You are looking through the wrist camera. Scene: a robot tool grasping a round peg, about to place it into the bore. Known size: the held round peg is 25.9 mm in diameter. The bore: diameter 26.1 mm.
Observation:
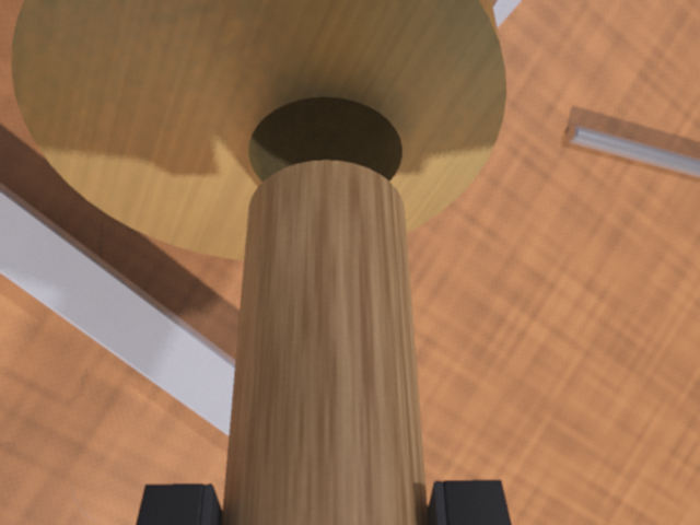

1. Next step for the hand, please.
Move the round peg 3.6 mm nearer to the camera. Then slide it straight in.
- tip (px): [326, 216]
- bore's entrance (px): [325, 155]
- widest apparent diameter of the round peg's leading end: 156 px
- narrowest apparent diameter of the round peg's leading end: 103 px
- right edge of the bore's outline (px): [402, 155]
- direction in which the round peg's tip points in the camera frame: [-0.01, -0.79, 0.62]
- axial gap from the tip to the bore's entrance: 10.5 mm
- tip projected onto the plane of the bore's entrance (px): [326, 169]
